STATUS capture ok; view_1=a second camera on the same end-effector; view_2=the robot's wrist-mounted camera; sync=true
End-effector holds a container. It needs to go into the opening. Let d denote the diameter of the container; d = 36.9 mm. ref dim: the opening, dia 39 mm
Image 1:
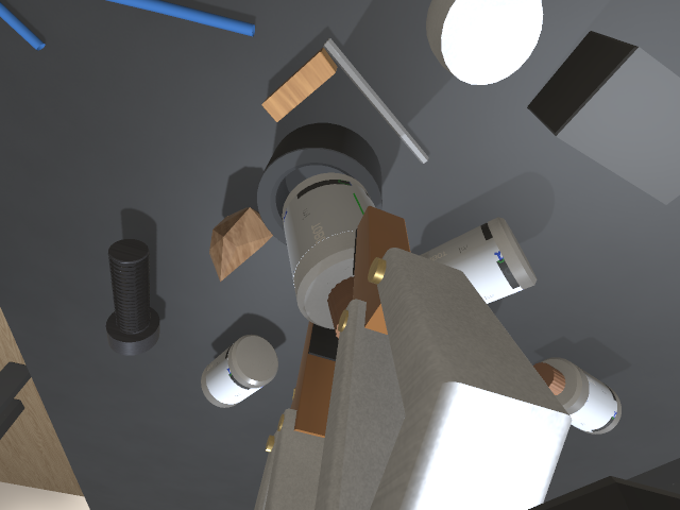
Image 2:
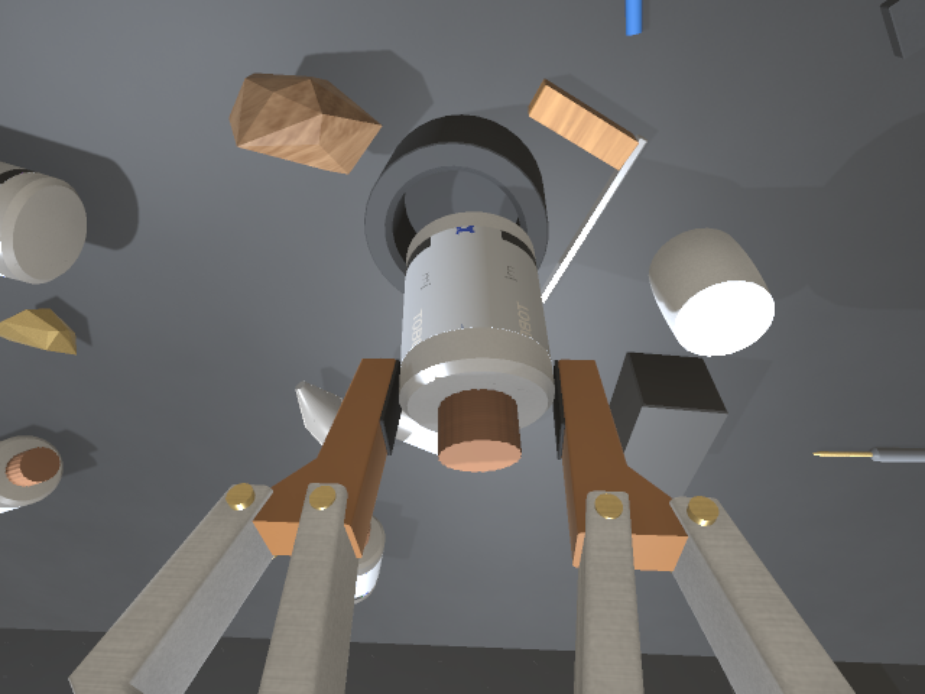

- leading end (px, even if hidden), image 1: (326, 210)
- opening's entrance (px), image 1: (318, 208)
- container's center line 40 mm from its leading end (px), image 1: (349, 276)
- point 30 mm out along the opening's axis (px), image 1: (308, 251)
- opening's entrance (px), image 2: (455, 237)
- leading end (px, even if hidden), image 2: (470, 257)
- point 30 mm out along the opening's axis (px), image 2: (444, 292)
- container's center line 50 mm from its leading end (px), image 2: (477, 411)
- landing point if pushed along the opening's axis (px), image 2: (472, 245)
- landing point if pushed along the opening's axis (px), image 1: (328, 201)
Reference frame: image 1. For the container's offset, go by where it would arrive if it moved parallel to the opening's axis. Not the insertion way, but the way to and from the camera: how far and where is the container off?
4 mm too close to the camera
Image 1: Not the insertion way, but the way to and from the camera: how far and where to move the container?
4 mm farther from the camera
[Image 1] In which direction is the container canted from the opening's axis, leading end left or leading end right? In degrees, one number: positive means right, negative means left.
-17
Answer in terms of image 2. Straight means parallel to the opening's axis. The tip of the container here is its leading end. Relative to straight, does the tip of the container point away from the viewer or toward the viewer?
toward
